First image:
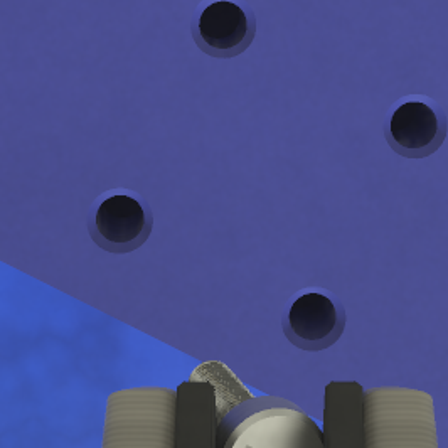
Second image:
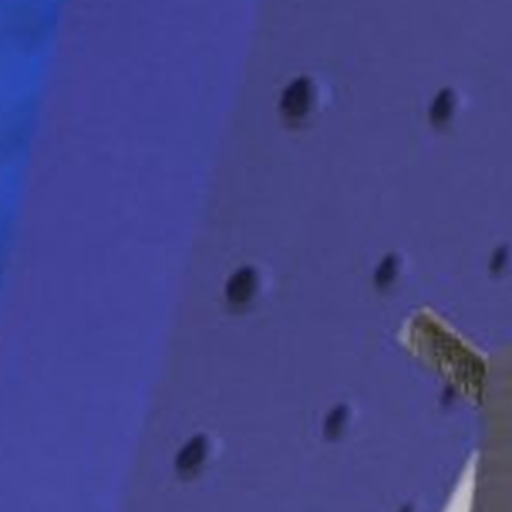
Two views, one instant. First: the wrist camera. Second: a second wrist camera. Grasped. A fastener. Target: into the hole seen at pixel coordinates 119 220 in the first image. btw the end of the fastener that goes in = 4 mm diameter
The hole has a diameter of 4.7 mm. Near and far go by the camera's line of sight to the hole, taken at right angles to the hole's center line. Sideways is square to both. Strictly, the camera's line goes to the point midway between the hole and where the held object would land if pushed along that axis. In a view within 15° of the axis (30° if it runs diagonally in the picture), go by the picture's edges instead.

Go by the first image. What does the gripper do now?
Swing the fastener's tail end 9.5° to the left and 3.7° toward the bottom of the picture, pivoting on its tip. Move the fastener 7.9 mm to the left and 8.0 mm toward the top of the picture. Then push it straight in.
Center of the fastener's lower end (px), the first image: [210, 384]
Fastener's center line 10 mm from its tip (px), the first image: [238, 419]
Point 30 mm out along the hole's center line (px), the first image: [110, 305]
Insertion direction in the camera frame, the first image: [-0.09, -0.03, 1.00]
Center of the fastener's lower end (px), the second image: [414, 324]
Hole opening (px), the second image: [304, 101]
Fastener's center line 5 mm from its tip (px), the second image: [454, 357]
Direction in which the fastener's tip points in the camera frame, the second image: [-0.75, -0.55, 0.35]
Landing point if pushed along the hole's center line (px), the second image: [249, 198]
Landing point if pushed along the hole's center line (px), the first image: [200, 300]
